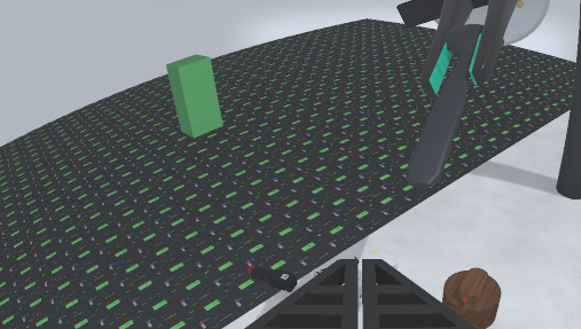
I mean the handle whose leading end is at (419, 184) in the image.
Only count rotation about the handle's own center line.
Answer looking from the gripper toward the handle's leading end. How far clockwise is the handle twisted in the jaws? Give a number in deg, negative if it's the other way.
-21.9
